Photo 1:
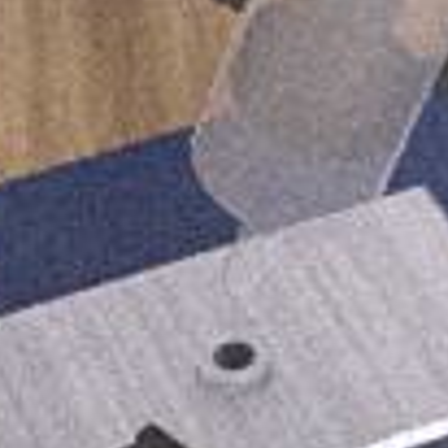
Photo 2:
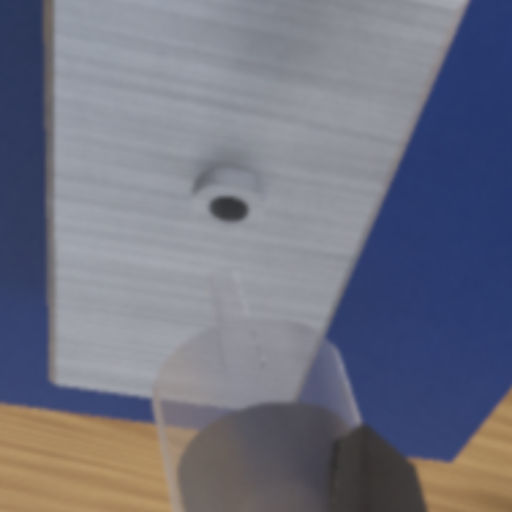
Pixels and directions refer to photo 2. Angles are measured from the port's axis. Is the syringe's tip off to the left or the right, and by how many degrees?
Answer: The left, 13°
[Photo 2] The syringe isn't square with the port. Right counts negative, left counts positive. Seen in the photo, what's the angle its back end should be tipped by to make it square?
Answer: 13°
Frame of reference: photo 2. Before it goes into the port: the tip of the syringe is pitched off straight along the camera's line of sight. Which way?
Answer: Away from the lens
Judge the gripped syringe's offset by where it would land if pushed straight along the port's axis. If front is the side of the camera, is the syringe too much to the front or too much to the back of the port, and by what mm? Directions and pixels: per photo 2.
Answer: Too much to the front, 1.3 mm.
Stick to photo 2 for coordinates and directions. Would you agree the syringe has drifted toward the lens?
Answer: Yes
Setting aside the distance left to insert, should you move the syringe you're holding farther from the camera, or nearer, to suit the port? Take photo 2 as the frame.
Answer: Farther
